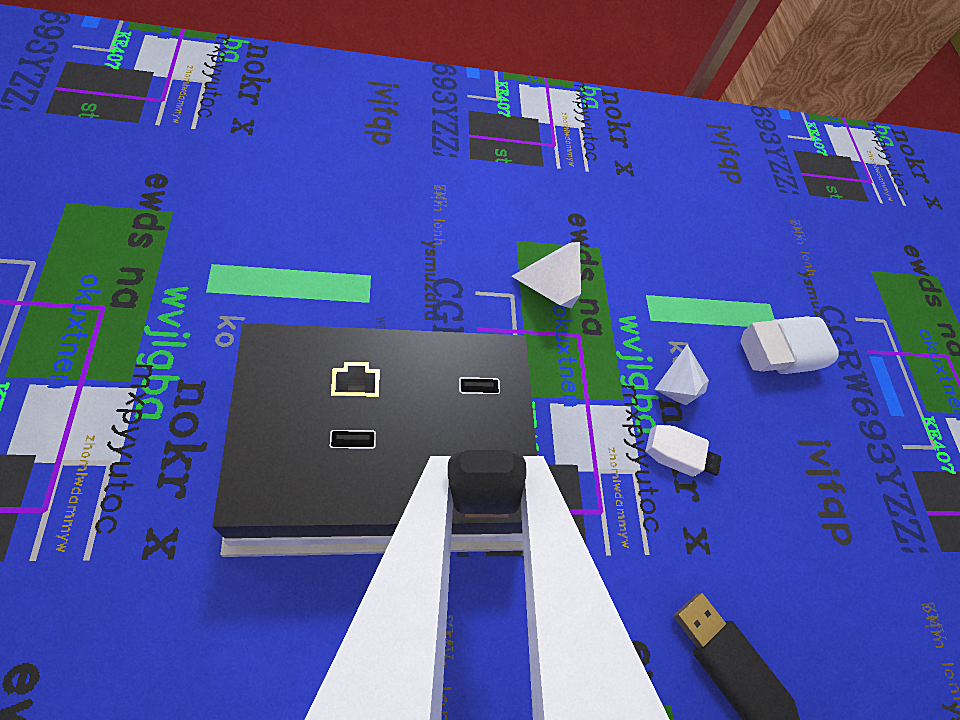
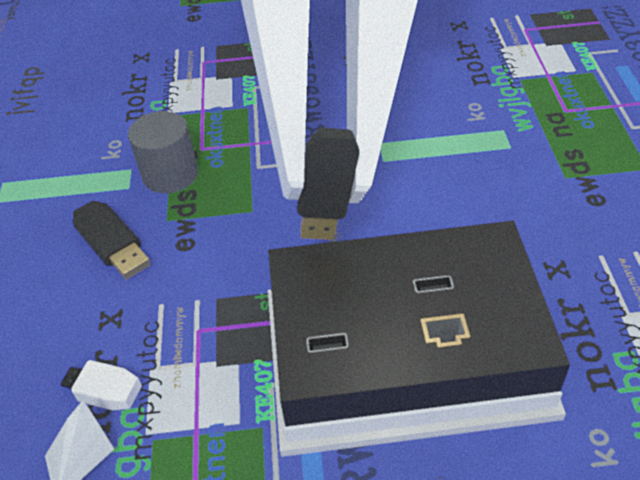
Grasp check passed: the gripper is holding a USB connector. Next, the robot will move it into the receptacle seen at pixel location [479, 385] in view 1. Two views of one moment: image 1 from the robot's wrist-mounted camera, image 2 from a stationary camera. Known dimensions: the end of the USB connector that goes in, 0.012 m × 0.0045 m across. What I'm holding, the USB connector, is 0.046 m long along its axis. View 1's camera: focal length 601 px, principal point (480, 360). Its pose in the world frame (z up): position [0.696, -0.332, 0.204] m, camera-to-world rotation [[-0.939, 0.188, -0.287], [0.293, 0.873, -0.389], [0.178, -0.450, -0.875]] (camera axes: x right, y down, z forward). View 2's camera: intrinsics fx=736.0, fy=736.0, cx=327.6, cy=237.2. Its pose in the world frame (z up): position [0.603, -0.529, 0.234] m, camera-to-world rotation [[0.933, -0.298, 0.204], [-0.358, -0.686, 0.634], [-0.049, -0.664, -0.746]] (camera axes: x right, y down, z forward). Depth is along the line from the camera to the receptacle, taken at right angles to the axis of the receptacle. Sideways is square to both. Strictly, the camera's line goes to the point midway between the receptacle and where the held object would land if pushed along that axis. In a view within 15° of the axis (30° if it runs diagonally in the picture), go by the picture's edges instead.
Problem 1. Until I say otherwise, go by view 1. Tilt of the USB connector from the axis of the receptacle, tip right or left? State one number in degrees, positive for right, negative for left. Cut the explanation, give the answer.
9
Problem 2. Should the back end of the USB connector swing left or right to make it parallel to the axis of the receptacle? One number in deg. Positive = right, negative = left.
9
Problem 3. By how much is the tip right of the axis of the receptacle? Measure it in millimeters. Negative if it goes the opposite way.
19.8
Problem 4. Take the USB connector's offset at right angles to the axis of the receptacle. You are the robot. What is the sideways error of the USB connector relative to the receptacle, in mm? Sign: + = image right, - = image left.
+19.8 mm
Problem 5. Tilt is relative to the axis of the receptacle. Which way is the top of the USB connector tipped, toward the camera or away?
toward
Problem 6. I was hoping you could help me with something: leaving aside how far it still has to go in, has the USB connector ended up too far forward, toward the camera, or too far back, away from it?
forward
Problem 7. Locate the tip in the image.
(486, 509)
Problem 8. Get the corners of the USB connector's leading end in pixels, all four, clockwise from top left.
(465, 501), (508, 501), (508, 517), (465, 517)
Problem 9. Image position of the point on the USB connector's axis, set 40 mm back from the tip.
(486, 469)
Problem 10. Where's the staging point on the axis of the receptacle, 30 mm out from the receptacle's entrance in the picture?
(498, 341)
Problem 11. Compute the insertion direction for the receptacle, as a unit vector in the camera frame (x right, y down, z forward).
[-0.18, 0.45, 0.88]
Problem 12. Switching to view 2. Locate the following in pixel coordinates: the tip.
(316, 235)
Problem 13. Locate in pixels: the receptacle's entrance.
(327, 342)
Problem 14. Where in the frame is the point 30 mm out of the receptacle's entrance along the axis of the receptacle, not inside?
(322, 286)
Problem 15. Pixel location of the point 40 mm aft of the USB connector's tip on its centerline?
(332, 149)
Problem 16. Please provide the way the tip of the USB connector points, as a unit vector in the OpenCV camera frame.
[-0.14, 0.68, 0.72]
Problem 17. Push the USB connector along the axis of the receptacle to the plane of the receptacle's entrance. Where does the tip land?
(318, 247)
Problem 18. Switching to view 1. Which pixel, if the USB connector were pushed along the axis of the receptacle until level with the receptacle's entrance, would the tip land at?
(482, 515)
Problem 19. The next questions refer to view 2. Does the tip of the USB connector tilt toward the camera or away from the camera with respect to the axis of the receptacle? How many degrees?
Toward, 1°
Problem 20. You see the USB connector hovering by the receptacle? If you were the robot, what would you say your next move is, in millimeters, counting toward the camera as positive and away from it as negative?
+41.2 mm
